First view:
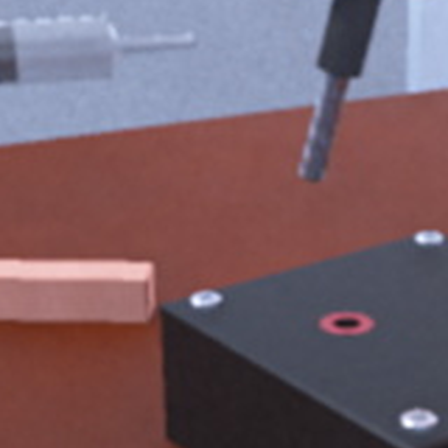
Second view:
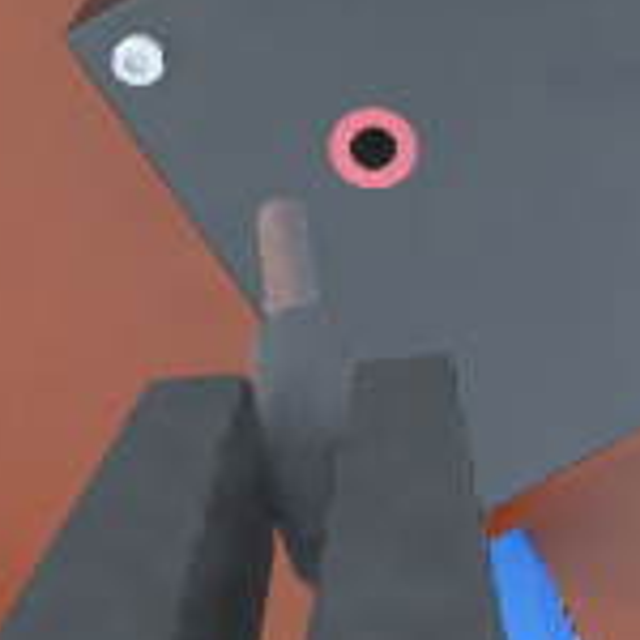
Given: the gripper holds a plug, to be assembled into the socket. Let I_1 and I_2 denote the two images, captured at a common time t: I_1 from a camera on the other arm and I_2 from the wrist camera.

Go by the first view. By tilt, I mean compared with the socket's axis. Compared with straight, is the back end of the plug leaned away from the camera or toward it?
Toward the camera
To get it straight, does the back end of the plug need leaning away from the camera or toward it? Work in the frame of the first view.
Away from the camera
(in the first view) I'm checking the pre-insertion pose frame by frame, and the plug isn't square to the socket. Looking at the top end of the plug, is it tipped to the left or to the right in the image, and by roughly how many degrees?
To the right, about 14°
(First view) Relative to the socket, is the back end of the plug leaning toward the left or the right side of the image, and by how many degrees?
Toward the right side, 14 degrees
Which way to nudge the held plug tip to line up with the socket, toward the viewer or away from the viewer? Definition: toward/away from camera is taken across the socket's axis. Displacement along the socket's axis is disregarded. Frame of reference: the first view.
toward
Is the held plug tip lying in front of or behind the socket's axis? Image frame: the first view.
behind
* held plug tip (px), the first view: [310, 178]
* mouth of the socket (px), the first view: [346, 323]
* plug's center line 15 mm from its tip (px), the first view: [334, 88]
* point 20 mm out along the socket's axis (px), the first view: [347, 203]
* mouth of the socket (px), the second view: [373, 148]
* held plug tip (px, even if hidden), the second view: [280, 213]
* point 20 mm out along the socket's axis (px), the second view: [347, 253]
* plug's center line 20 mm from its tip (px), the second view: [300, 360]
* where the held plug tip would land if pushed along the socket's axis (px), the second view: [318, 99]
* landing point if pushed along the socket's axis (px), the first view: [311, 312]
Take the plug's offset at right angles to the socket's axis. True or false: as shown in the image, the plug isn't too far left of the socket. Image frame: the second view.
False
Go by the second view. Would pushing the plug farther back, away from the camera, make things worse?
No
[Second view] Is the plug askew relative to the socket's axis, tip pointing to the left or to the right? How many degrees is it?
14° left
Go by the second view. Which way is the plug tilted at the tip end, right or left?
Left
